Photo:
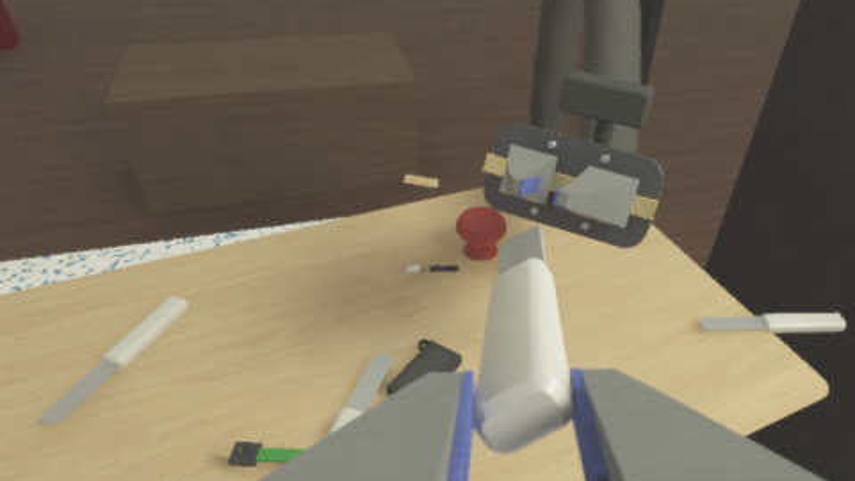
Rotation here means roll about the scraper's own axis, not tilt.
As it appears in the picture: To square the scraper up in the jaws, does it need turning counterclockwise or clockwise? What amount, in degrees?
30 degrees clockwise
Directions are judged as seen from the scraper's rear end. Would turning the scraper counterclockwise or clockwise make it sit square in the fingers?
clockwise
